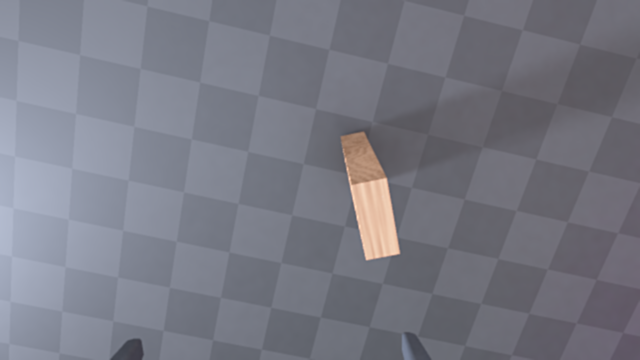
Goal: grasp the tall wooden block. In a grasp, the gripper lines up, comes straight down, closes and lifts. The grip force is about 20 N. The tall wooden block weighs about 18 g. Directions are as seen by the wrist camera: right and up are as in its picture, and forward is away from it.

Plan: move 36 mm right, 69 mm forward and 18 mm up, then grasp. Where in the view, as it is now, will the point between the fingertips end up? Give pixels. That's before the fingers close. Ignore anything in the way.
[371, 245]

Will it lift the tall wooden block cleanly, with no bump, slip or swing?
No.
